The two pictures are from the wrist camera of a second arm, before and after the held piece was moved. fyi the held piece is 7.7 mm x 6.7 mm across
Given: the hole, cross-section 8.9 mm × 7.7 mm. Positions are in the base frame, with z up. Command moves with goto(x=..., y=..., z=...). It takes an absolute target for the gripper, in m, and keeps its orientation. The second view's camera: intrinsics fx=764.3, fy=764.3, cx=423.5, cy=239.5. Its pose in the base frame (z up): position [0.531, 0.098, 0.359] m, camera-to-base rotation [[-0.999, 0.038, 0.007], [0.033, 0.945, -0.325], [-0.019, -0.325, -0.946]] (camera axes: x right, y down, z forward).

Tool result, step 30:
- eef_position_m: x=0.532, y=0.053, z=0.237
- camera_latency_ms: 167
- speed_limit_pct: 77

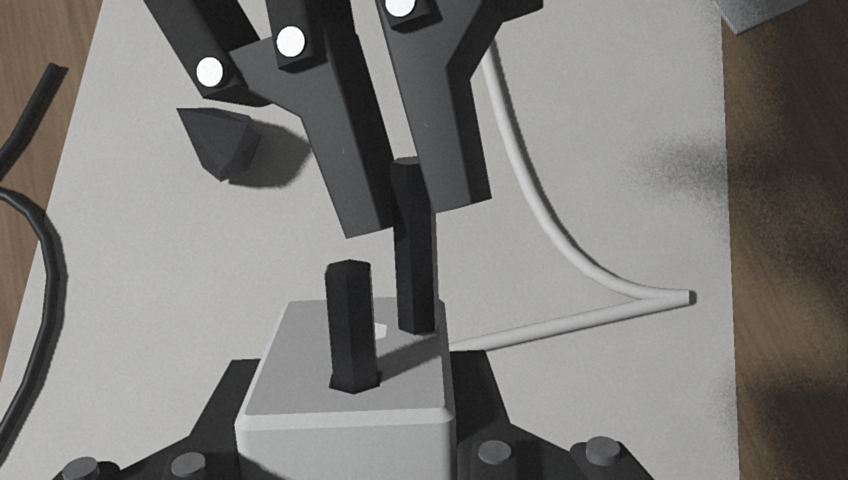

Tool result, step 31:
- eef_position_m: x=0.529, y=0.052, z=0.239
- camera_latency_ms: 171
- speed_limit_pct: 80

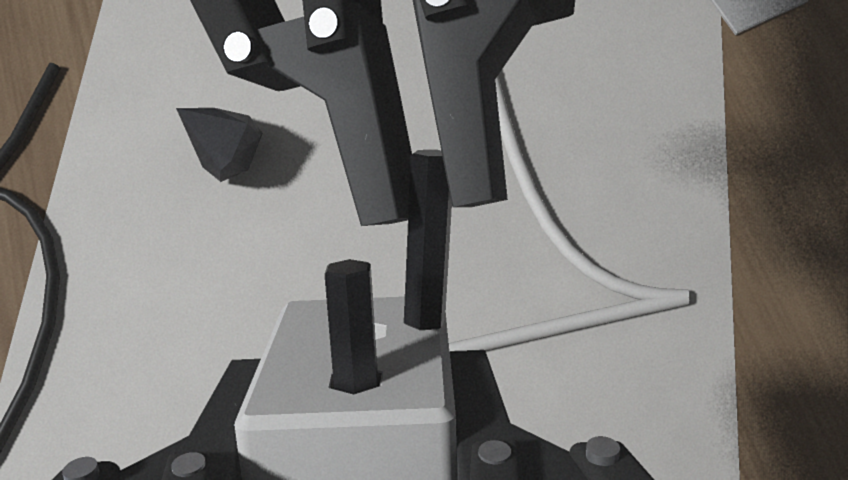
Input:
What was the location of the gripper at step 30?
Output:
x=0.532, y=0.053, z=0.237
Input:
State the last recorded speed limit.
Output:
80%
